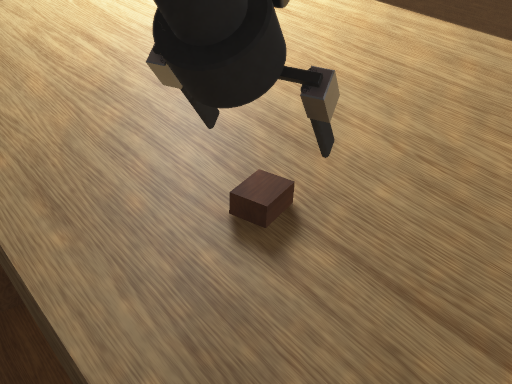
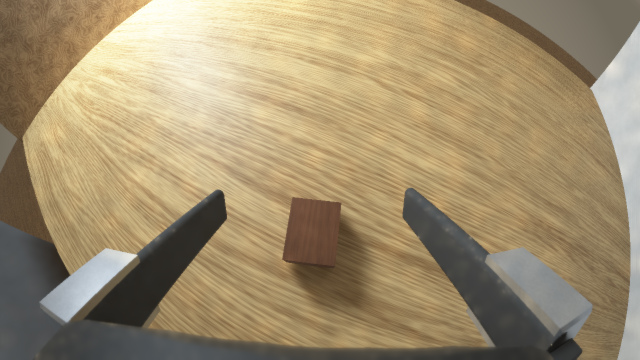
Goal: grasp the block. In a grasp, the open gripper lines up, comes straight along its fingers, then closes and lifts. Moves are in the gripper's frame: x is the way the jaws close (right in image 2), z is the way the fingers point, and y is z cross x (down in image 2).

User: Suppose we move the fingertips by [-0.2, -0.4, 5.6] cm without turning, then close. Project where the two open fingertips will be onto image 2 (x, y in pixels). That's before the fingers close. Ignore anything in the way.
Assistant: [248, 176] and [378, 175]

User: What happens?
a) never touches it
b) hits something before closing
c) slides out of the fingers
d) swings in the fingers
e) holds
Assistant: a
